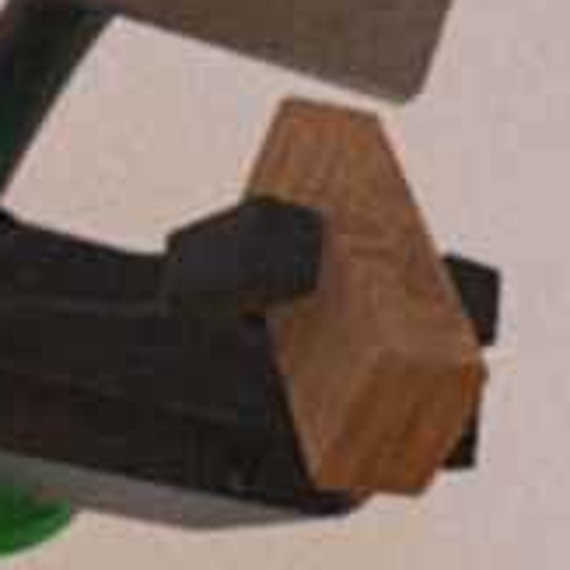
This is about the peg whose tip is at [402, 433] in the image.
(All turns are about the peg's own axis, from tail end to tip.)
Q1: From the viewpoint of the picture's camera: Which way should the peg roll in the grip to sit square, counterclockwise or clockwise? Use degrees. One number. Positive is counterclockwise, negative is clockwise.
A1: -10
